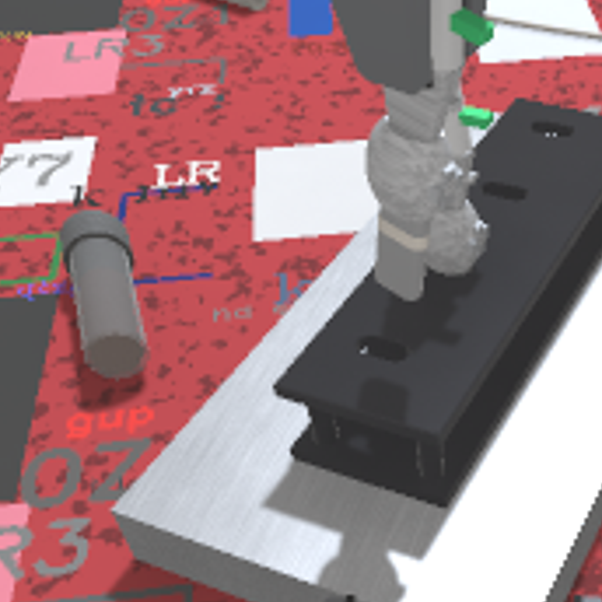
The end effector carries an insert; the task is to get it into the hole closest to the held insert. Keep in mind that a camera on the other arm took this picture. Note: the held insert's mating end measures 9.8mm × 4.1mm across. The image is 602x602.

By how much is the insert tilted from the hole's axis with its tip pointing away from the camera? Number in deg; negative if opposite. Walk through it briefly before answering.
If it were straight, the insert would be seen about 54° from end-on
It's seen about 49° from end-on
Its back end leans 54 - 49 = 5° closer to the camera, so its tip points farther from the camera
=> 5
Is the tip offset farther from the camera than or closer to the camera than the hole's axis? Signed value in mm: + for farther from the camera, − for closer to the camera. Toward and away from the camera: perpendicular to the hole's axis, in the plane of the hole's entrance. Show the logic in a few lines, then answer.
Tip at (398, 285), hole at (382, 347)
Gap along the axis ≈ 15.6 mm
Pushed straight in, it lands at (406, 352)
Its miss has a component of 7.5 px closer to the camera
Scale that way ≈ 3.36 px/mm
Offset = 7.5 / 3.36 = 2.2 mm
=> -2.2
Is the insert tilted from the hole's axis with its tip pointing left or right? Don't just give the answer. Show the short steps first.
Tip at (398, 285)
30 mm back along its center line: (412, 137)
If it were straight, that would be at (379, 126)
The difference has a component of 31.8 px right
At about 6.38 px/mm, that's 31.8 / 6.38 = 5.0 mm
Its back end leans asin(5.0 / 30) = 10° that way, so its tip points left
=> left
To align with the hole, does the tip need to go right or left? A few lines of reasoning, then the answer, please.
Tip at (398, 285), hole at (382, 347)
Gap along the axis ≈ 15.6 mm
Pushed straight in, it lands at (406, 352)
Its miss has a component of 22.4 px right
Scale that way ≈ 5.14 px/mm
Offset = 22.4 / 5.14 = 4.4 mm
=> left
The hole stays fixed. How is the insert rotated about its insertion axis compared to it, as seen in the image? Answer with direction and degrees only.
clockwise 10 degrees
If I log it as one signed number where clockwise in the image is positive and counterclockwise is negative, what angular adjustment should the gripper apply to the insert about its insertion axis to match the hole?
-10°
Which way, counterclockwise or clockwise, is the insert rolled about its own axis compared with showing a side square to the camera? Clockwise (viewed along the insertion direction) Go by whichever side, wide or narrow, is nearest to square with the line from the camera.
clockwise
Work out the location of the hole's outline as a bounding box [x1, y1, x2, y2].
[356, 335, 409, 360]
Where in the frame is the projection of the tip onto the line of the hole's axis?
(373, 280)
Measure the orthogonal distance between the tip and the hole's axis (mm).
4.9
